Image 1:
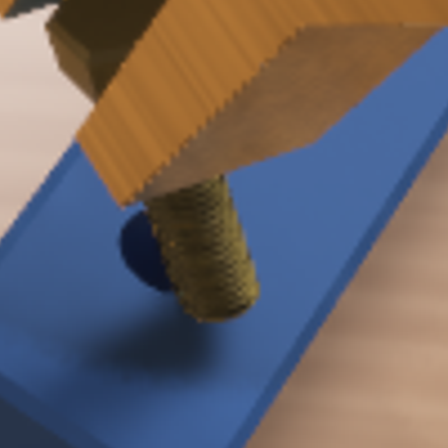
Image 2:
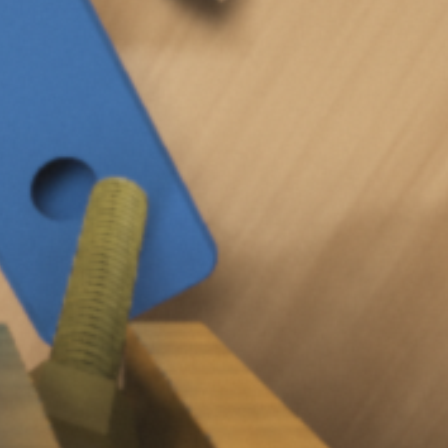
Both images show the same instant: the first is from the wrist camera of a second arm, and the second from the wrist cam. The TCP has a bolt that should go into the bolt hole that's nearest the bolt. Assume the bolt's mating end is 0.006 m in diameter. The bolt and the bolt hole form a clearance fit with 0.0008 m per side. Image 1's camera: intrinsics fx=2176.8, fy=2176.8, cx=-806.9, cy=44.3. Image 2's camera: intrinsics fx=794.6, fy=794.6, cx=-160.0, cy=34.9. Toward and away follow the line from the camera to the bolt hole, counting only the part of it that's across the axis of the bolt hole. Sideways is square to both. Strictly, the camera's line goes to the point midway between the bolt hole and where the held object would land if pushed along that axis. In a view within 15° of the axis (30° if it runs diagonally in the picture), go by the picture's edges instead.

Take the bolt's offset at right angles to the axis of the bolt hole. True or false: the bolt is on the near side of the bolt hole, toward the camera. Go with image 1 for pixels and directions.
True
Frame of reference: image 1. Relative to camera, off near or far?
Near
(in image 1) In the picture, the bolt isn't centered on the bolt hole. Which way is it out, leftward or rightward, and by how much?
Rightward, 4.7 mm
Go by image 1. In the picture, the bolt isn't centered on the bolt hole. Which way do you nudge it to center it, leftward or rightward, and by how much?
Leftward, 4.7 mm
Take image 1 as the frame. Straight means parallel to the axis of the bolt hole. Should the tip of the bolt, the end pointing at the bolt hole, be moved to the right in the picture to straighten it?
No
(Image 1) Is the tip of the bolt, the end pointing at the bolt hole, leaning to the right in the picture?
Yes
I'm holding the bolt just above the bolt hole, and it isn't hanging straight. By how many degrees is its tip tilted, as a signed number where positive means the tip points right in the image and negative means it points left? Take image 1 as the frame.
32°
